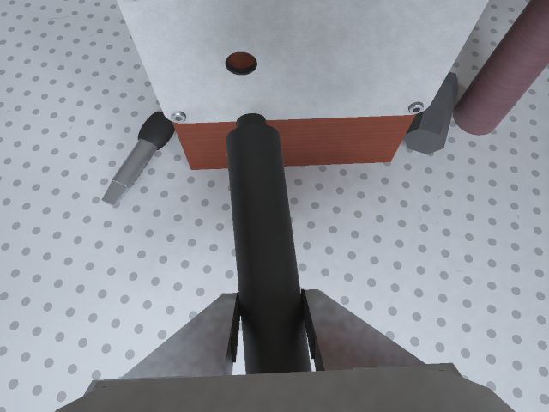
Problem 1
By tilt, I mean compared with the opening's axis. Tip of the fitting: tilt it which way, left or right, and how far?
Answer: 4° to the right
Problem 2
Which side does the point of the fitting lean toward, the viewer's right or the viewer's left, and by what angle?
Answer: The viewer's left, 4°
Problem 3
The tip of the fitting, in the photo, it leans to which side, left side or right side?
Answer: left
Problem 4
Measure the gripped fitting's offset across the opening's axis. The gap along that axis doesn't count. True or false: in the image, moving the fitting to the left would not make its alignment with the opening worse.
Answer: True
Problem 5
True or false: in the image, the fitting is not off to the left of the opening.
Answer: True
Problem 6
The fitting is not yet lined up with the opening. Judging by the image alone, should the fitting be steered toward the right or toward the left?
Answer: Toward the left
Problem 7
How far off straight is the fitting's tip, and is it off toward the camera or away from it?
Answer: 4°, toward the camera
